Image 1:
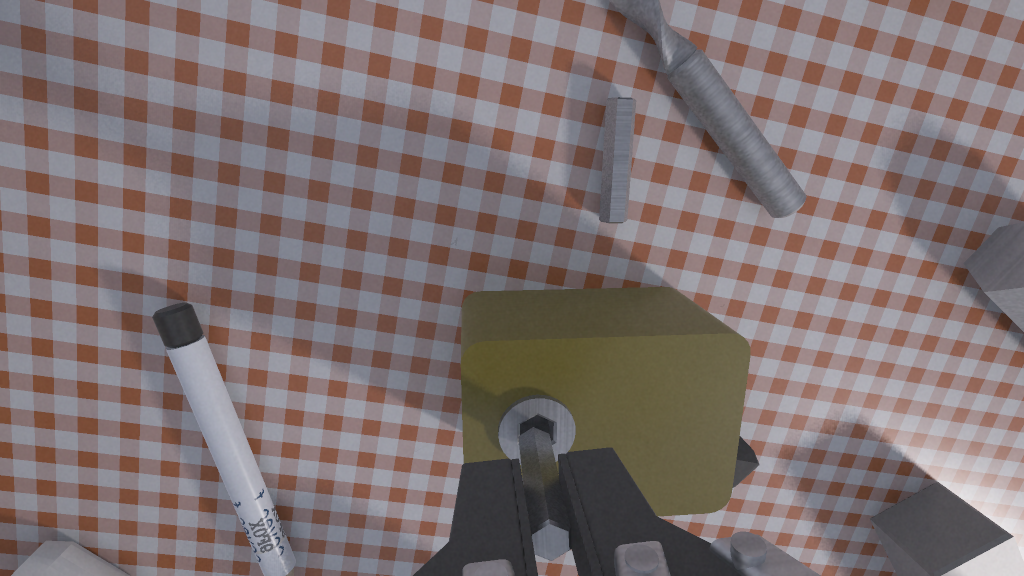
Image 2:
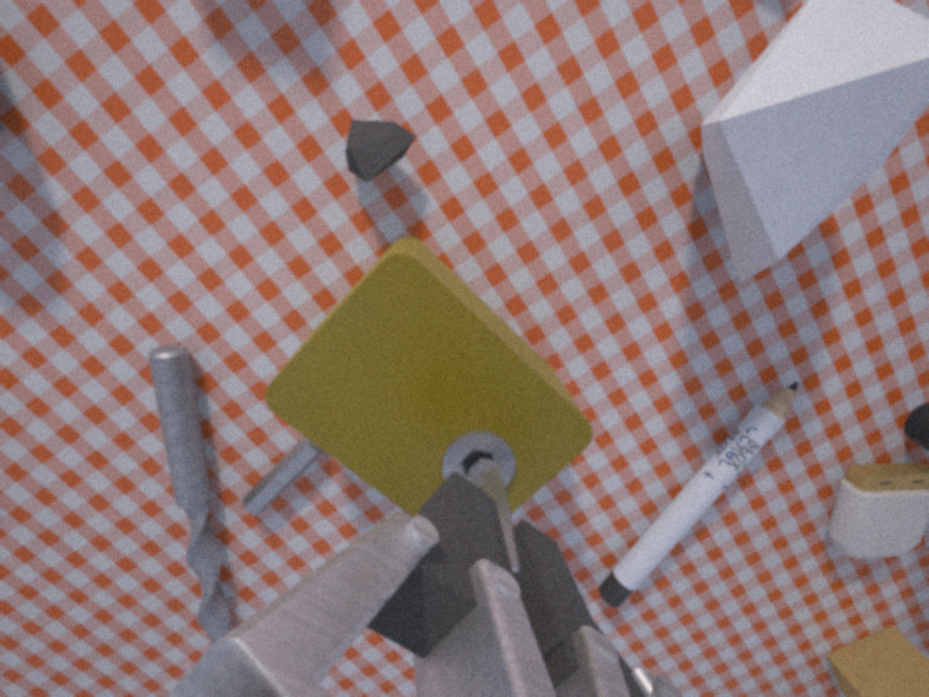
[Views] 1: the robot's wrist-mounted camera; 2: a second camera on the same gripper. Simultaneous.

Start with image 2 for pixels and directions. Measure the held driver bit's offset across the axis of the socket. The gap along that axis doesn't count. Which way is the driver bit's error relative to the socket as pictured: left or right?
Right

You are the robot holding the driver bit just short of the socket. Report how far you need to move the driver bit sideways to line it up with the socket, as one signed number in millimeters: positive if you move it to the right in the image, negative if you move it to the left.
-1 mm

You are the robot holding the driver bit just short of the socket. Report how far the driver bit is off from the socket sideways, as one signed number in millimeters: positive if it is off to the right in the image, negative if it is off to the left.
+1 mm

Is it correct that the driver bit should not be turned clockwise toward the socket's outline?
No

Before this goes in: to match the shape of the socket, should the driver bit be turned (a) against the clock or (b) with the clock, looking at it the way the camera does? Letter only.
b

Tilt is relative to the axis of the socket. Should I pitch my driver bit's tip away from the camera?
Yes.

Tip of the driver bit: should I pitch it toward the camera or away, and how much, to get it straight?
Away, 4°
